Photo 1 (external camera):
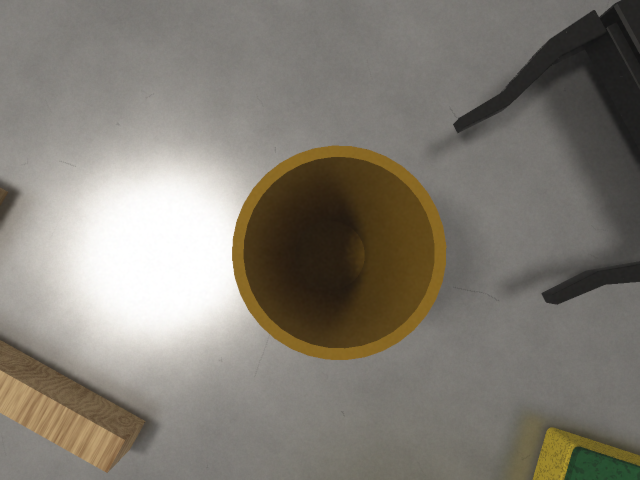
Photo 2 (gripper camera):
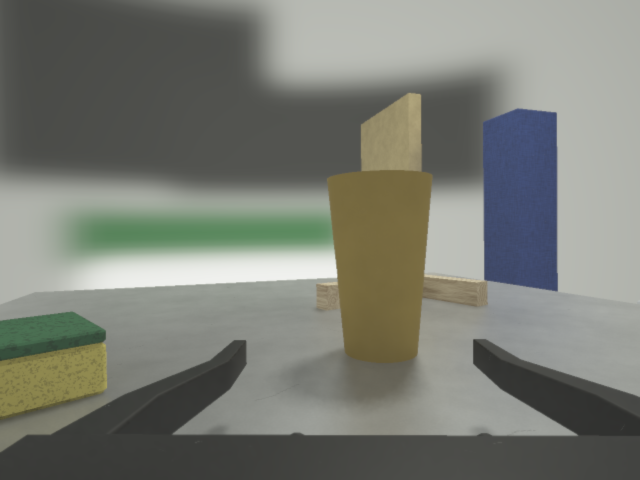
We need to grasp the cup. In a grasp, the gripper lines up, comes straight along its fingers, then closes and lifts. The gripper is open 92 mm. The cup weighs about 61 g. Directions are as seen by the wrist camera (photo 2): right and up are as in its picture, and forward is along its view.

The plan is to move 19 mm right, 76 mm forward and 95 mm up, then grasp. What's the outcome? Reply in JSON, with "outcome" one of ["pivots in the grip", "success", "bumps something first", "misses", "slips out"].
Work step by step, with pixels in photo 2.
Open fingertips: (301, 159) and (455, 156)
Their height above the table: 120 mm
Way in: clear.
Between the pads: nothing. They close 6 mm to the side of it.
Answer: {"outcome": "misses"}

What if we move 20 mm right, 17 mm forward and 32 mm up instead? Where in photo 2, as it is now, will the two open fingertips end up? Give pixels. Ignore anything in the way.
(298, 270) and (503, 268)

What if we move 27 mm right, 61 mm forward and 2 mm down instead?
(313, 324) and (477, 323)

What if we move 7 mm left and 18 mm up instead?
(229, 307) and (455, 306)

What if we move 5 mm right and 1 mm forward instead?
(259, 351) and (484, 351)

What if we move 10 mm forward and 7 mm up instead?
(250, 330) and (464, 329)

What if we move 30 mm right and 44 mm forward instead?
(318, 328) and (496, 327)

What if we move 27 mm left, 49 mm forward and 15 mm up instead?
(212, 297) and (385, 296)
